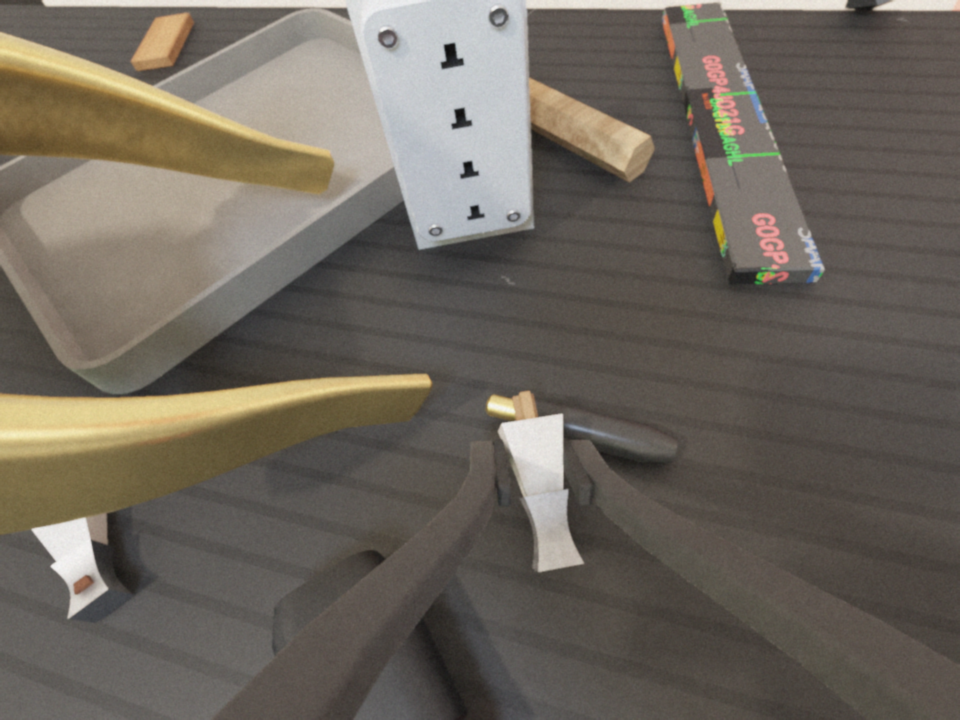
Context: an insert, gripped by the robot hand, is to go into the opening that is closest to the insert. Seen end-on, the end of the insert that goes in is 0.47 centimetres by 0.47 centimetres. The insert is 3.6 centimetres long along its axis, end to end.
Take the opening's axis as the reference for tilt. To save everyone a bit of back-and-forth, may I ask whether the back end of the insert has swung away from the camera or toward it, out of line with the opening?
Away

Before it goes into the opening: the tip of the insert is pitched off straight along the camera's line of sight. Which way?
Toward the lens

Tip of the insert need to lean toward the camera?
No

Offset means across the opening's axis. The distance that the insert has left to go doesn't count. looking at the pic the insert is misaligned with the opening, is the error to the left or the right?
to the right

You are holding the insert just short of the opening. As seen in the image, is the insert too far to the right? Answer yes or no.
Yes

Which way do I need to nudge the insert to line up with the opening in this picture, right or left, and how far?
Left, 2.6 mm

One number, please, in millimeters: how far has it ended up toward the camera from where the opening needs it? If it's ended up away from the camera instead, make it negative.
+2.9 mm

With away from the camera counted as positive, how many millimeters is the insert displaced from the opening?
-2.9 mm

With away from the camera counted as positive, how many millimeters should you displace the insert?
2.9 mm
